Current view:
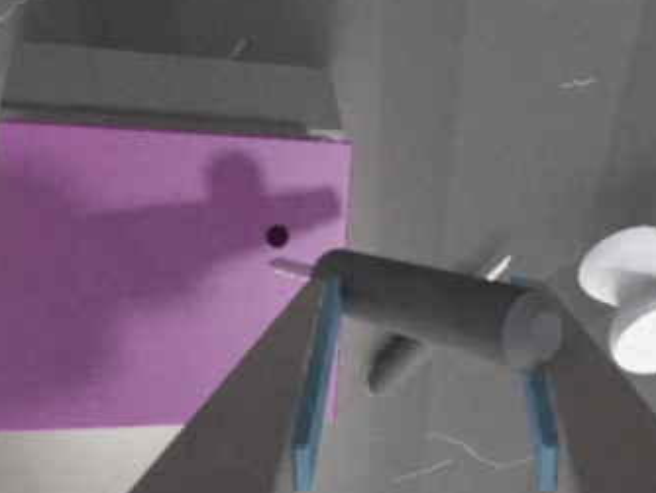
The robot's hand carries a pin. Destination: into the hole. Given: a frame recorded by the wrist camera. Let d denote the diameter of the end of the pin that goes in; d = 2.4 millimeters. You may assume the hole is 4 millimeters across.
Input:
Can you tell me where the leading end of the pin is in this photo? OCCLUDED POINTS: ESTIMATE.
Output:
x=268, y=262
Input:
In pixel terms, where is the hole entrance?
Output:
x=277, y=236
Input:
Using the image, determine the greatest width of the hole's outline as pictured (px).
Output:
24
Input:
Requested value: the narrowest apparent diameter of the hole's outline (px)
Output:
23
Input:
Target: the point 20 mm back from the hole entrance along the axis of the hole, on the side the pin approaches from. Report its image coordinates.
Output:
x=297, y=253
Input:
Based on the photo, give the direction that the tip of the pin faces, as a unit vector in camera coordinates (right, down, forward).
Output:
[-0.63, -0.02, 0.78]
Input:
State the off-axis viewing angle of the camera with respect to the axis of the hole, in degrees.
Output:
11.3
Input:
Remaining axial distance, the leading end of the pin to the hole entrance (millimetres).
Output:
Can't tell exactly when looking along the axis: probably 0 to 15 mm. A side view would help.
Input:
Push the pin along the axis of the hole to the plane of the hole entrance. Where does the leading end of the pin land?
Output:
x=261, y=255
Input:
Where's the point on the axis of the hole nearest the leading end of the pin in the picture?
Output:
x=284, y=242
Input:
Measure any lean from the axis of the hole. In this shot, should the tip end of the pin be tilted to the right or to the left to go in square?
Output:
It should be tilted to the right.
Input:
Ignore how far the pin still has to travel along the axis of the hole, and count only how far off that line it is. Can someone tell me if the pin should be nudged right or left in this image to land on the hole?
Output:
It should be nudged right.
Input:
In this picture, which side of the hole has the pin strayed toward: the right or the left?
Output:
It has strayed toward the left.
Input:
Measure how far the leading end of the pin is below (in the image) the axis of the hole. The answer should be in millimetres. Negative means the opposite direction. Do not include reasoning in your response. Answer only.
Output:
+3
